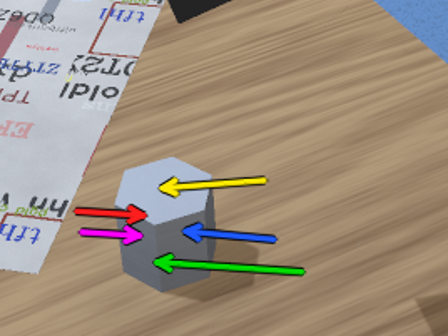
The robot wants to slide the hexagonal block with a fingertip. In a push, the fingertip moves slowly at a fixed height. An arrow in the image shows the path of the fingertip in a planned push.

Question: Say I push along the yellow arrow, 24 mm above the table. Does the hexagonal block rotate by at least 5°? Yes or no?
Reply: Yes
